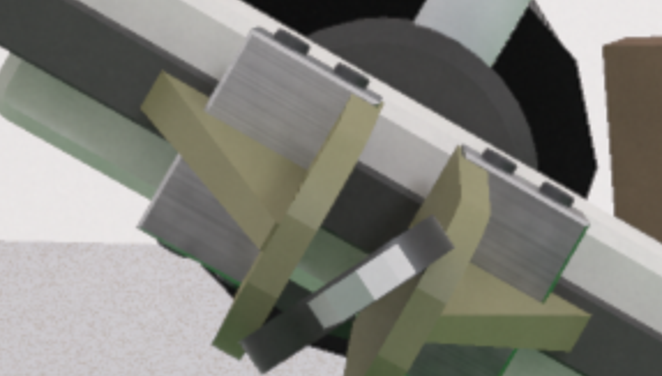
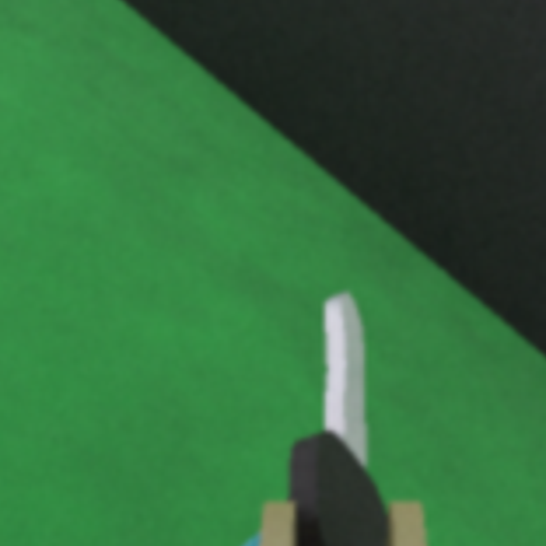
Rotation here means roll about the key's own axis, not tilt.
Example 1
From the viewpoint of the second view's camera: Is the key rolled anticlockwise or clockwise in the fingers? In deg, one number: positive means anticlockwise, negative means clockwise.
26.7

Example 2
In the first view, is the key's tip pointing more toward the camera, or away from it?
Toward

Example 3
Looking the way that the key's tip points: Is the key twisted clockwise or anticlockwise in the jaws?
Anticlockwise

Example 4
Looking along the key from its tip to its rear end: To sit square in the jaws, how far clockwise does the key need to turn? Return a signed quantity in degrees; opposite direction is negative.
-26.7

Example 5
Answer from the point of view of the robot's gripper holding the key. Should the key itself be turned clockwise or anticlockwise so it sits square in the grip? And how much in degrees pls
Clockwise, 26.7 degrees
